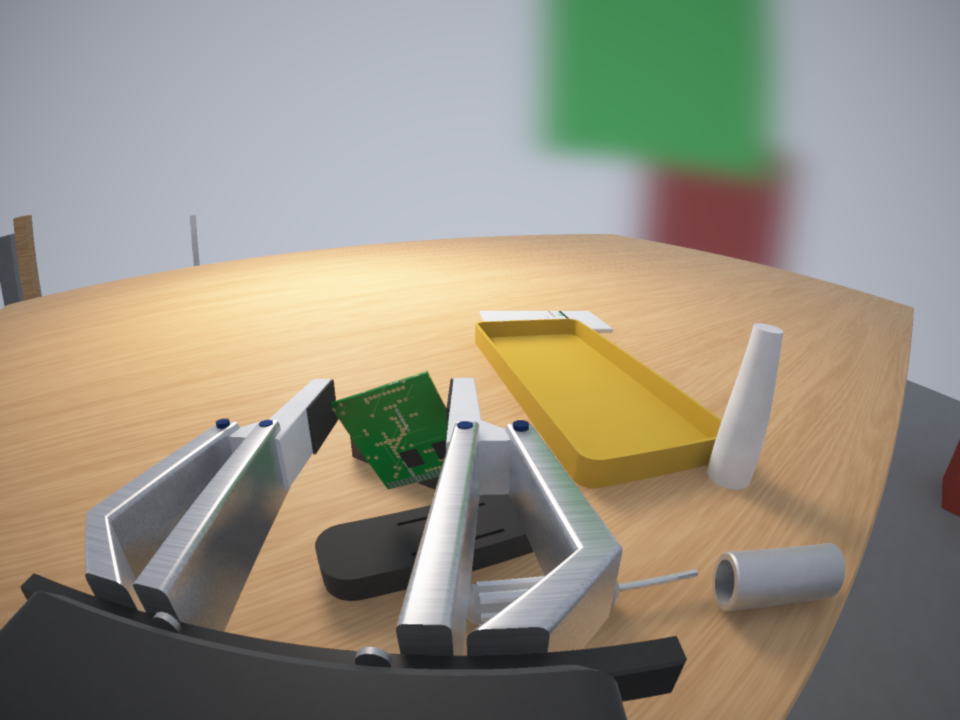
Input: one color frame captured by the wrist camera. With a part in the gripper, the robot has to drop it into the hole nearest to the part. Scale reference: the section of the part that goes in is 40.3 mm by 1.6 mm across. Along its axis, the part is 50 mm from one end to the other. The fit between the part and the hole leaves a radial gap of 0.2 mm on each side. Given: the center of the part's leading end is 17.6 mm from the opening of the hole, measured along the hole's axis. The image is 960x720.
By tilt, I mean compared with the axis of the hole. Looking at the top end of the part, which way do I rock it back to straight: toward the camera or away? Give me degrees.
Away from the camera, 10.0°

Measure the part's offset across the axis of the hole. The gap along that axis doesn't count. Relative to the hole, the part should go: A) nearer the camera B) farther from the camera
A

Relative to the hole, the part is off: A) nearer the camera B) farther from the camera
B

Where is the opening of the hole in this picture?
[442, 514]

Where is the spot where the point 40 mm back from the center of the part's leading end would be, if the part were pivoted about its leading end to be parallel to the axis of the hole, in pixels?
[428, 392]

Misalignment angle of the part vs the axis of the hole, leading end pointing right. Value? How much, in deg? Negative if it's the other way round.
+22.3

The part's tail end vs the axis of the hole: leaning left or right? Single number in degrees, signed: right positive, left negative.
-22.3

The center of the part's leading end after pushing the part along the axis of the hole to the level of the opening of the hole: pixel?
[431, 509]

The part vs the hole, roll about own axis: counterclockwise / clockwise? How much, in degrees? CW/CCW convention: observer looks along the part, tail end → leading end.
Clockwise, 23.6 degrees

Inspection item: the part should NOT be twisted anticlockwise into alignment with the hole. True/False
False

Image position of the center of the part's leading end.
[430, 477]

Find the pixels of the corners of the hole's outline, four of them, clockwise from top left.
[396, 523], [483, 502], [485, 504], [398, 526]

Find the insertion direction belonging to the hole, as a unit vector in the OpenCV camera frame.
[-0.03, 0.93, 0.36]

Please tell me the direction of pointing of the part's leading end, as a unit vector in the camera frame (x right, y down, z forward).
[0.33, 0.79, 0.52]

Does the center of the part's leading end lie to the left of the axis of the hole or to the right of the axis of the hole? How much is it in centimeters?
Left, 0.5 cm

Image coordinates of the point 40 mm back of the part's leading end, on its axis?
[388, 408]
